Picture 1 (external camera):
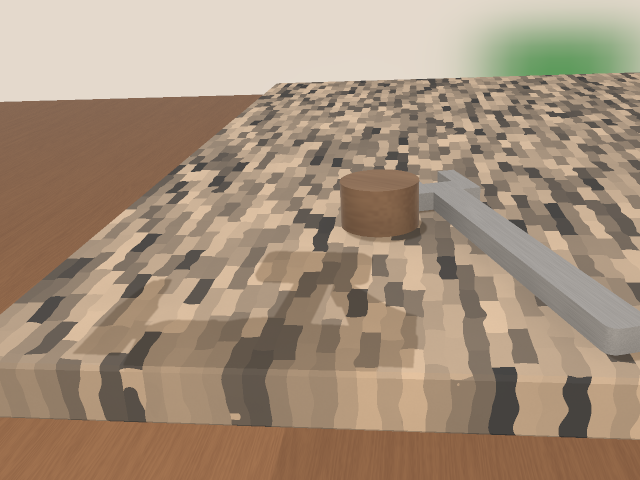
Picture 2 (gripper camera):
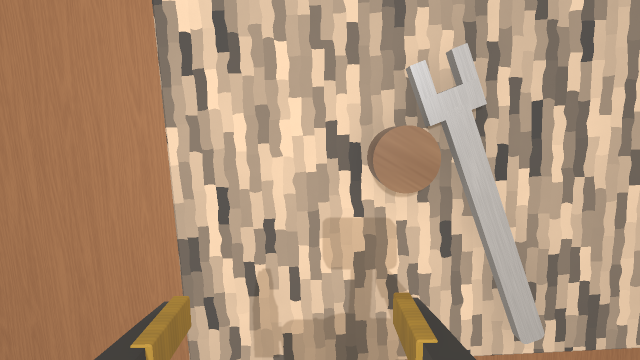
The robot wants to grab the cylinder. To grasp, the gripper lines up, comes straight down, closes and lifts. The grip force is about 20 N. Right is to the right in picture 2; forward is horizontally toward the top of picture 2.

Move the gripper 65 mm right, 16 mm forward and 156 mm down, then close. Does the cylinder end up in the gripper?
No
